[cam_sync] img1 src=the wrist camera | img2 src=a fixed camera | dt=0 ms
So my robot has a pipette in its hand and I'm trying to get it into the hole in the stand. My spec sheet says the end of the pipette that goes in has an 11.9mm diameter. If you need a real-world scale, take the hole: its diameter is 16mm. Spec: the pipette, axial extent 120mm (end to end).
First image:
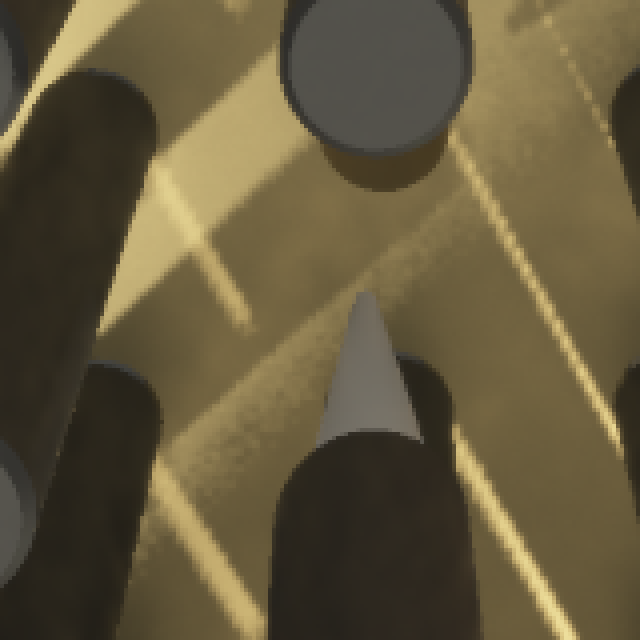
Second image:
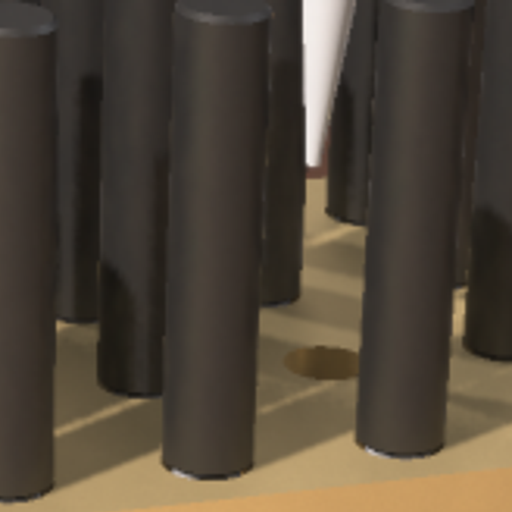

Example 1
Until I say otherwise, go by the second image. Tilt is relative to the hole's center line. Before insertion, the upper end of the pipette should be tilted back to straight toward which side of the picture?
Left
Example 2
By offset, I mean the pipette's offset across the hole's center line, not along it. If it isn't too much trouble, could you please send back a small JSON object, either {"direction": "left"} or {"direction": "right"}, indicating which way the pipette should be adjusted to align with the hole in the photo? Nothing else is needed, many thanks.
{"direction": "right"}
